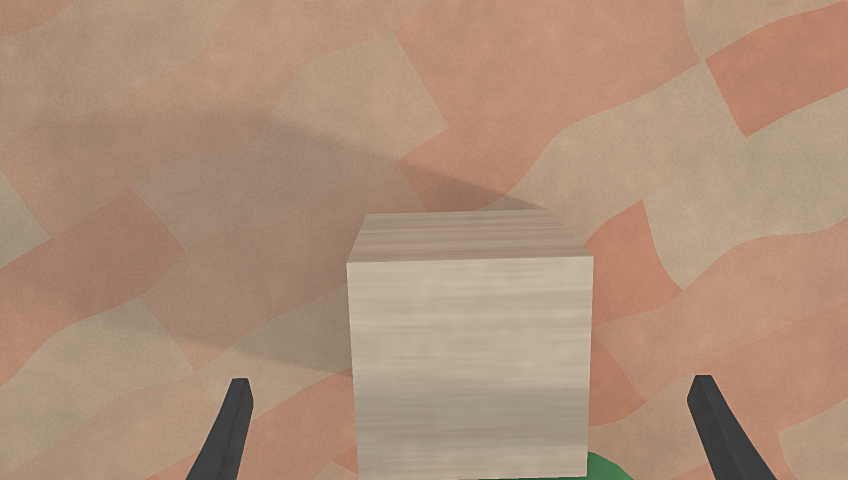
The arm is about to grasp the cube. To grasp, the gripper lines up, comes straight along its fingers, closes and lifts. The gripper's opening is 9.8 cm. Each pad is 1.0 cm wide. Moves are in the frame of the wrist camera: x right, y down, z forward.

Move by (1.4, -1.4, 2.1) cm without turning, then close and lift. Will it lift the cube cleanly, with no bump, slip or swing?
Yes.

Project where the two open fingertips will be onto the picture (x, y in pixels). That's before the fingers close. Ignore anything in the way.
(325, 318) and (711, 315)

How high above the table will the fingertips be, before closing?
1.9 cm
